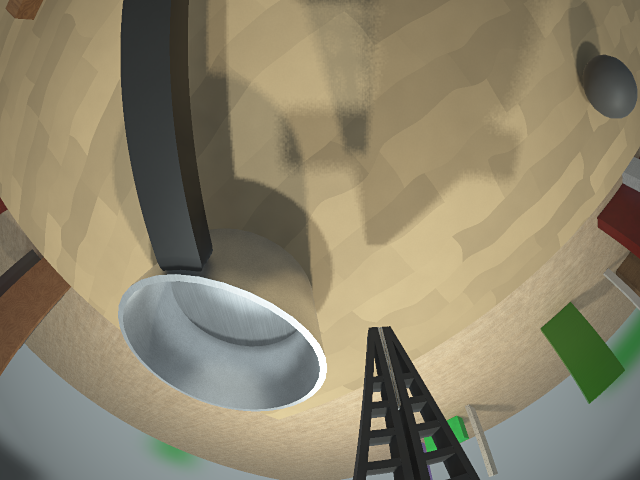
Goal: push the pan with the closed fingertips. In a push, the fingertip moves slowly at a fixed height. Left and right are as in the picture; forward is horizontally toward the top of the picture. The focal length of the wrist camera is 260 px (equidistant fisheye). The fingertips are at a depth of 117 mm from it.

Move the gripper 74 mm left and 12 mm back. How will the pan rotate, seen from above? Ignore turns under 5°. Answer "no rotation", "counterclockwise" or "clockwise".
no rotation

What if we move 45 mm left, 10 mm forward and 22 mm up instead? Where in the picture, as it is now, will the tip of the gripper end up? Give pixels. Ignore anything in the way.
(277, 357)

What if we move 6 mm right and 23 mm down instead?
(382, 299)
